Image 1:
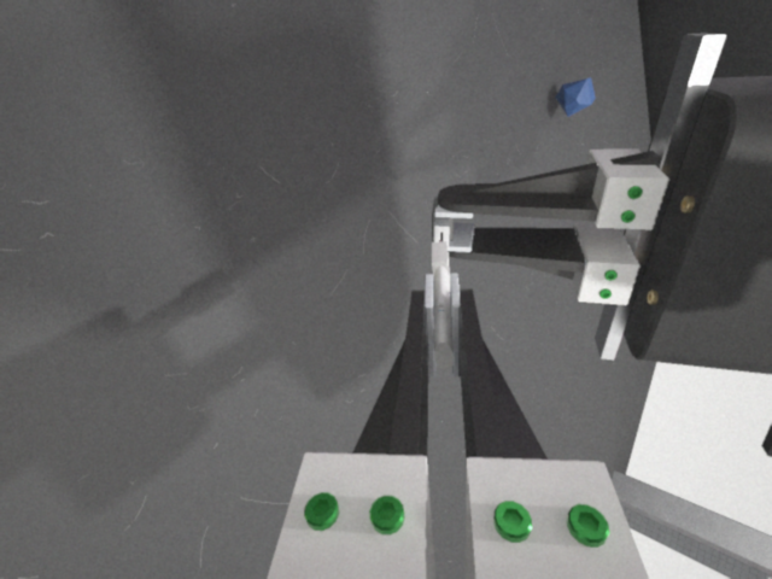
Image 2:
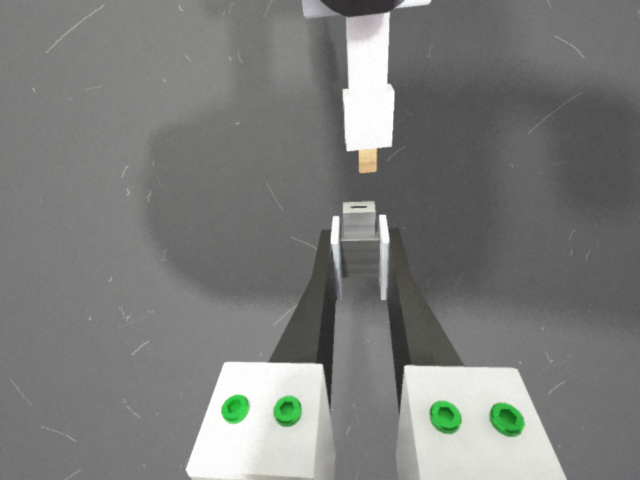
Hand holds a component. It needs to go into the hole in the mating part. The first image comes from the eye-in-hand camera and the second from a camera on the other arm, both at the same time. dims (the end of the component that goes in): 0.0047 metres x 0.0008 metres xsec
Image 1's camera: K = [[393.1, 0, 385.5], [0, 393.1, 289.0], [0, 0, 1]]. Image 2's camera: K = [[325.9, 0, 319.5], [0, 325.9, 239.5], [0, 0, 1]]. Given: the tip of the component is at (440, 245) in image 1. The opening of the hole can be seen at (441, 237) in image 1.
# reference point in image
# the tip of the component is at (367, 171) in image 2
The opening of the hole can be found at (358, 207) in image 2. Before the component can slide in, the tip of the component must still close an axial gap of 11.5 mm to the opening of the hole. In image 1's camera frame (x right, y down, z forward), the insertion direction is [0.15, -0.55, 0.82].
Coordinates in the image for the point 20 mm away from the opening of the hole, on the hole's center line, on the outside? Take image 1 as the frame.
(439, 264)
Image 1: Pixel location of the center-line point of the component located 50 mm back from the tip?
(443, 340)
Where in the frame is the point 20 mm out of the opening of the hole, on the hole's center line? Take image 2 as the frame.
(357, 142)
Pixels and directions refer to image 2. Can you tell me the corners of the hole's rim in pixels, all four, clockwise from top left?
(350, 206), (367, 205), (367, 207), (350, 208)
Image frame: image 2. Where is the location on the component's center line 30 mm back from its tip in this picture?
(367, 45)
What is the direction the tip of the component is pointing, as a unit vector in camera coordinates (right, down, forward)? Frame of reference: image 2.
[0.10, 0.72, 0.69]
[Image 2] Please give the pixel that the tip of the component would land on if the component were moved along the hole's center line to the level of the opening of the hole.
(368, 206)
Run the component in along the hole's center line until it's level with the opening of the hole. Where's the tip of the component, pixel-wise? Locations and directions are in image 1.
(441, 231)
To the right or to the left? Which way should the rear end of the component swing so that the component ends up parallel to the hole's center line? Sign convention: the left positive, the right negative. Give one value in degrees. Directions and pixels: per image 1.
3.1
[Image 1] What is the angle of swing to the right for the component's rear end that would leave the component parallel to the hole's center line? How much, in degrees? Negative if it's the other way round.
-3.1
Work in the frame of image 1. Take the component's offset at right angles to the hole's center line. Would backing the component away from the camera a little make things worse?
No
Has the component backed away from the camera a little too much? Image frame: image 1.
No
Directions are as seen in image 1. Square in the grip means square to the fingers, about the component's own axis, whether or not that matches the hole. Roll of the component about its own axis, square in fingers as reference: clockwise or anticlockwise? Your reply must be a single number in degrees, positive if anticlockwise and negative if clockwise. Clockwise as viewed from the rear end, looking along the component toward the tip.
3.6
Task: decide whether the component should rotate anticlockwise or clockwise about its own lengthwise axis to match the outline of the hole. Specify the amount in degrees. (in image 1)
Clockwise, 5.6 degrees
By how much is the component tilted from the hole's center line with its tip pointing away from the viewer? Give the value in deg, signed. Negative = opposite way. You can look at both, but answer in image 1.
0.2
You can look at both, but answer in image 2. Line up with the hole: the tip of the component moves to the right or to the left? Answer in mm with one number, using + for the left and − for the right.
2.7
